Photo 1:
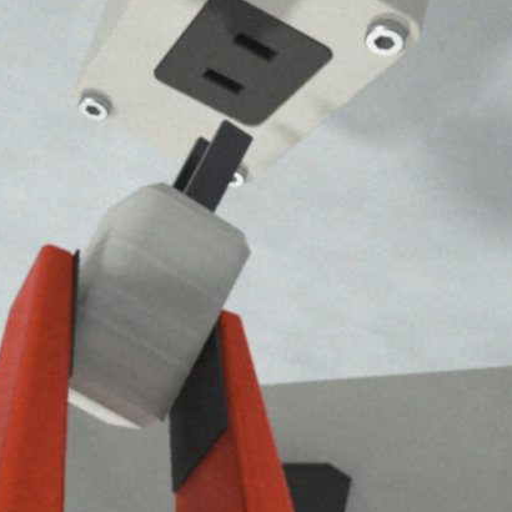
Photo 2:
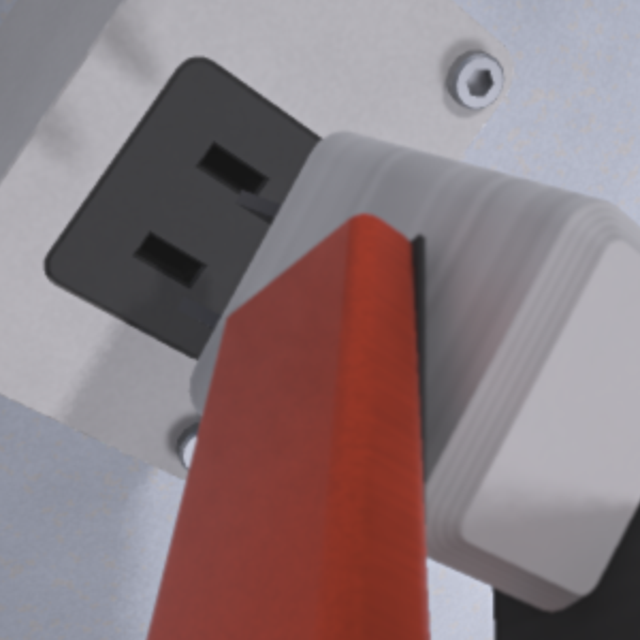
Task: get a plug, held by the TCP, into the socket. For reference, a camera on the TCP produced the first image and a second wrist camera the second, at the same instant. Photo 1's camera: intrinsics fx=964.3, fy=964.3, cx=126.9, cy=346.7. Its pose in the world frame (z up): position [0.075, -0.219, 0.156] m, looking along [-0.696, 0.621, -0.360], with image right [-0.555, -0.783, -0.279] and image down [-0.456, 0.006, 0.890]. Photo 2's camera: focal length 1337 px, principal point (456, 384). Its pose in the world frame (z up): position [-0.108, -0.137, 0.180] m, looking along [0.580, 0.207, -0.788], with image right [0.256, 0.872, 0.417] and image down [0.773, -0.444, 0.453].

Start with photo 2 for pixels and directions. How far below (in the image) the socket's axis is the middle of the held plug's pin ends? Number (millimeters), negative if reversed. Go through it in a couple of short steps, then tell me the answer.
Tip at (230, 261), socket at (201, 216)
Gap along the axis ≈ 15.8 mm
Pushed straight in, it lands at (191, 209)
Its miss has a component of 8.9 px toward the top of the picture
Scale that way ≈ 8.07 px/mm
Offset = 8.9 / 8.07 = 1.1 mm
Final answer: -1.1
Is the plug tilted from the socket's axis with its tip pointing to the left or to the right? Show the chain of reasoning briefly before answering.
Tip at (230, 261)
50 mm back along its center line: (550, 403)
If it were straight, that would be at (414, 510)
The difference has a component of 150.3 px to the right
At about 11.92 px/mm, that's 150.3 / 11.92 = 12.6 mm
Its back end leans asin(12.6 / 50) = 15° that way, so its tip points to the left
Final answer: left
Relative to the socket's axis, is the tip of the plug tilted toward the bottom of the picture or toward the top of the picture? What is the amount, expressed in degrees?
down, 6°
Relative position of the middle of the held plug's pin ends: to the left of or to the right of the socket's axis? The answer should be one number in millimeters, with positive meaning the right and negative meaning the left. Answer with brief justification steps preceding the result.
Tip at (230, 261), socket at (201, 216)
Gap along the axis ≈ 15.8 mm
Pushed straight in, it lands at (191, 209)
Its miss has a component of 9.6 px to the left
Scale that way ≈ 8.56 px/mm
Offset = 9.6 / 8.56 = 1.1 mm
Final answer: -1.1
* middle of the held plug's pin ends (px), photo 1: (225, 136)
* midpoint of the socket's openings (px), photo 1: (238, 65)
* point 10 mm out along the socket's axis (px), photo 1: (225, 107)
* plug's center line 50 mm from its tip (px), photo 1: (98, 374)
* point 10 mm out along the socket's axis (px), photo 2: (225, 249)
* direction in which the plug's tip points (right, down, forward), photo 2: [-0.63, -0.29, 0.72]
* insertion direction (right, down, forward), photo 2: [-0.42, -0.45, 0.79]
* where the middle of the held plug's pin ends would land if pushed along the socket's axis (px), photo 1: (245, 69)
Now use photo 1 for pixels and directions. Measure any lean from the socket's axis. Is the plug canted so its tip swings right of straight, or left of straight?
Right
